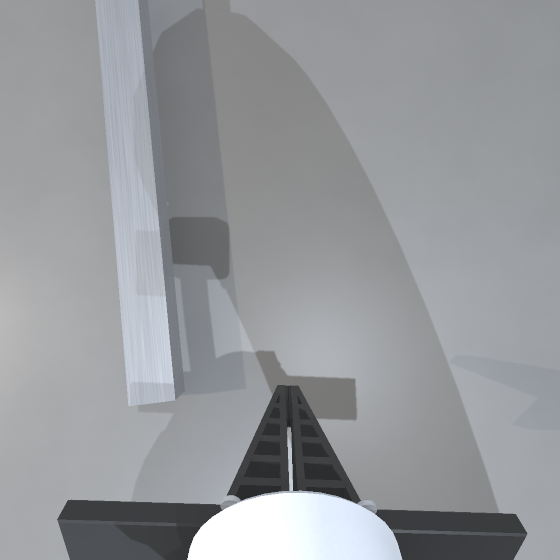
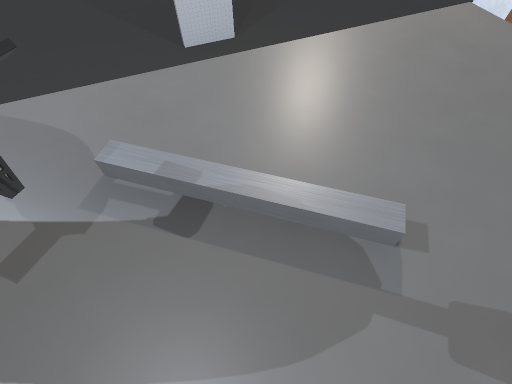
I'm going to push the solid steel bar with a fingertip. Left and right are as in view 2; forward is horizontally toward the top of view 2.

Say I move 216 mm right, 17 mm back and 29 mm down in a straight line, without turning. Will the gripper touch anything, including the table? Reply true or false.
false
